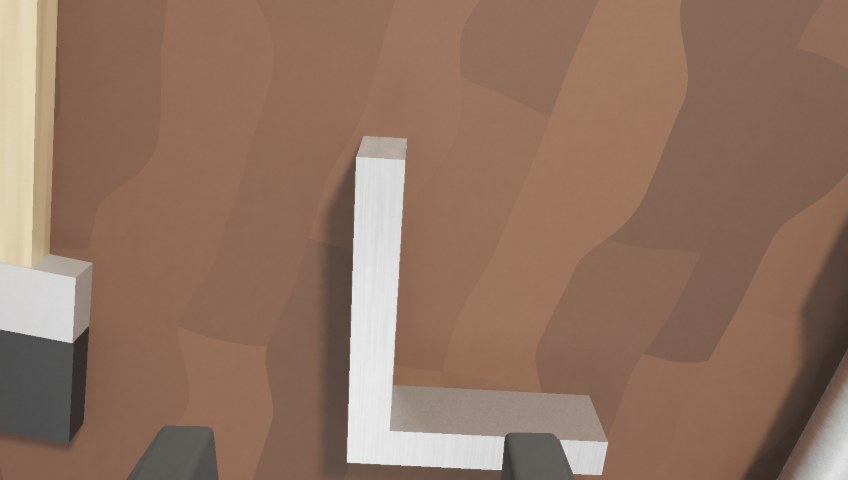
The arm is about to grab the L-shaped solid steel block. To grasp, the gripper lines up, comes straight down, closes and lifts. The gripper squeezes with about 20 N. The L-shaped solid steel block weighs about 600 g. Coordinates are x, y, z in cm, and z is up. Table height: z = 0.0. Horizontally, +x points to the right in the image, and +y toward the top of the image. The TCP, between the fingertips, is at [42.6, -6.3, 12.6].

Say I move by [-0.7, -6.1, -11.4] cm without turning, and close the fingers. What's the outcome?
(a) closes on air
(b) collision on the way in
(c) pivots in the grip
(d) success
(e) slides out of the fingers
b
